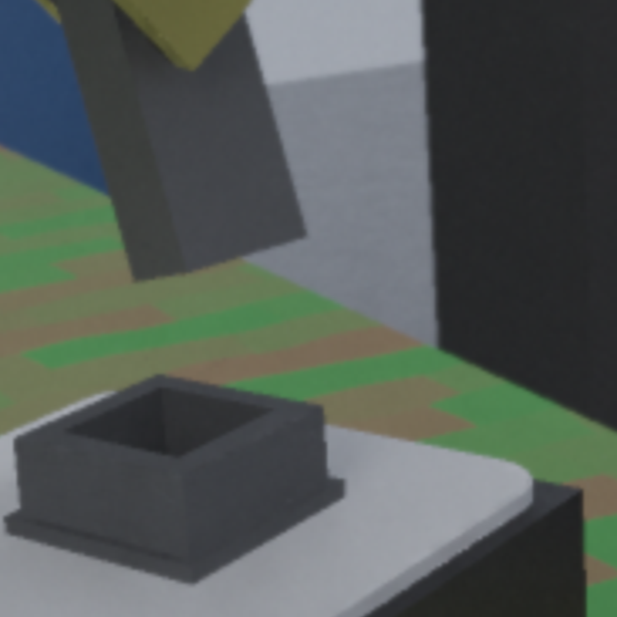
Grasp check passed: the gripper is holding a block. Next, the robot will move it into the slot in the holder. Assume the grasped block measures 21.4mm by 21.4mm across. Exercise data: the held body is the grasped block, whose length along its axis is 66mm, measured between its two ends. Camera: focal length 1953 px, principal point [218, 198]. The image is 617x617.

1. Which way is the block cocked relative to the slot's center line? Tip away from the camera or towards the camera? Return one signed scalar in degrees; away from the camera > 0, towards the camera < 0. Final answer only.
-12.6
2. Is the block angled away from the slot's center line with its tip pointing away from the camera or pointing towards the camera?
towards
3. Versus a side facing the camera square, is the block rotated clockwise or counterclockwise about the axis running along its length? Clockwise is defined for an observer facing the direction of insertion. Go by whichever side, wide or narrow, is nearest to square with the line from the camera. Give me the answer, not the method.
counterclockwise
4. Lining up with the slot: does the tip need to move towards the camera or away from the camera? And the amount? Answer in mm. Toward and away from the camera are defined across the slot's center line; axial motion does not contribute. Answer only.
11 mm away
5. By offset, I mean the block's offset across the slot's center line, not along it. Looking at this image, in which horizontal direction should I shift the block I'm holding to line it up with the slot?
To the left.
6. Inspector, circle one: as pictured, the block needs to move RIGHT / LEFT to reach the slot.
Left
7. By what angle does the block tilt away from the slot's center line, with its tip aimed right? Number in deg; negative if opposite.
+11.1
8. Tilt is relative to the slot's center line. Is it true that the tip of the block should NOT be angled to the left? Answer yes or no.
no
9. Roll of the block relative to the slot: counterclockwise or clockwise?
clockwise
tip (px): [219, 260]
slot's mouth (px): [169, 420]
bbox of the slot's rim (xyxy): [61, 386, 276, 457]
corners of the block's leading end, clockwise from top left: [133, 282], [249, 248], [308, 236], [187, 273]
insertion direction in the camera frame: [0.07, 0.97, 0.23]
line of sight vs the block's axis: 87.5°
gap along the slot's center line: 30 mm
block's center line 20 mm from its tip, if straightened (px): [210, 136]
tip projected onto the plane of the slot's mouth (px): [233, 438]
